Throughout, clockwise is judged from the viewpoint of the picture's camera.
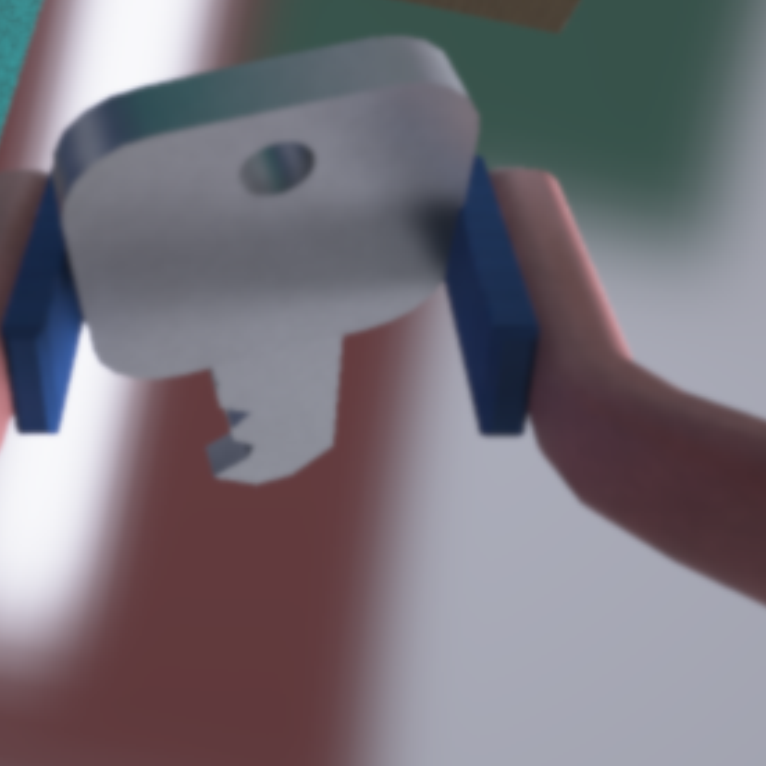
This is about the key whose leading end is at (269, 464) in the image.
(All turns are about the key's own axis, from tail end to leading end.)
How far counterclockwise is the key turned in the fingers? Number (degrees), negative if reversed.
16
